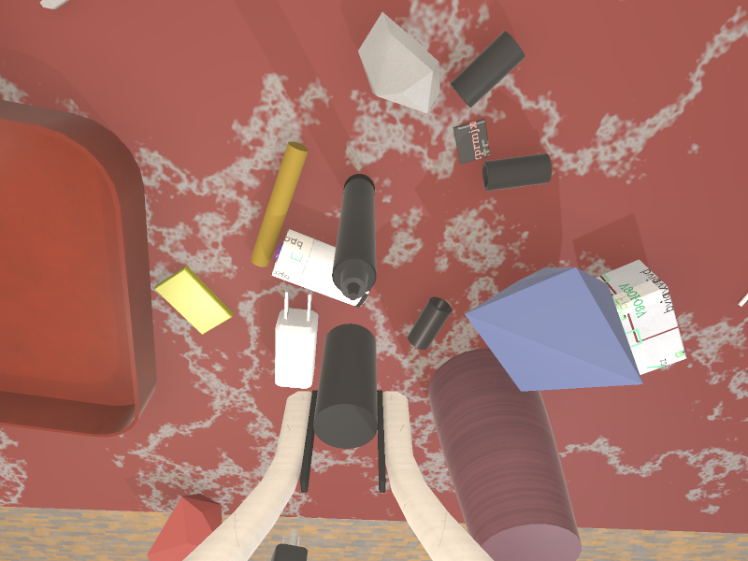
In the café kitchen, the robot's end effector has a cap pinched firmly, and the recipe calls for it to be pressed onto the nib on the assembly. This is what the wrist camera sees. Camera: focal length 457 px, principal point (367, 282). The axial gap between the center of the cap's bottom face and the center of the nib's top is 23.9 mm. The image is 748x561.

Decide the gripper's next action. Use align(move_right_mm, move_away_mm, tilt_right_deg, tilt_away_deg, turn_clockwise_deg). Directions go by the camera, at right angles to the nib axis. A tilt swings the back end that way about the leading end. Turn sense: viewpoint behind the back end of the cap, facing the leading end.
align(0.0, -0.1, 0, 0, 0)
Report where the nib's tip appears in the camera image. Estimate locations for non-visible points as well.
(353, 296)
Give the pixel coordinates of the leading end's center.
(350, 343)
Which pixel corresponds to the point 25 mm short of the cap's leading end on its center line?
(346, 412)
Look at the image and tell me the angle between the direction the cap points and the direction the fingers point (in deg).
1°
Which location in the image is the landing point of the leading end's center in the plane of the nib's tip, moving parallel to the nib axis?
(353, 297)
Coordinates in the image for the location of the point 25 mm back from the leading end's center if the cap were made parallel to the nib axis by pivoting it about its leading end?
(346, 412)
